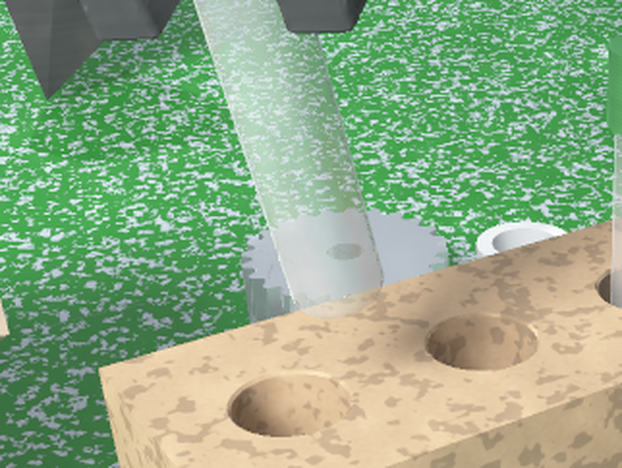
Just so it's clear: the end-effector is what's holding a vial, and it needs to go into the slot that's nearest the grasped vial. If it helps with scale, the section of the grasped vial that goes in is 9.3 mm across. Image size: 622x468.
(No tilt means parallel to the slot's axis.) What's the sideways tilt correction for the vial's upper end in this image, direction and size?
Right, 9.4°
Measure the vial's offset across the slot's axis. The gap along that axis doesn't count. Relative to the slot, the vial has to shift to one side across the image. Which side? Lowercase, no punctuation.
left
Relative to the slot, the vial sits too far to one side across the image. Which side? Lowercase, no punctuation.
right
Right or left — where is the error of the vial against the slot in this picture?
Right
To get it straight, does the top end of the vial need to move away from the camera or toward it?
Away
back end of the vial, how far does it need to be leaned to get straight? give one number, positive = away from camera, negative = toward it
+6.1°
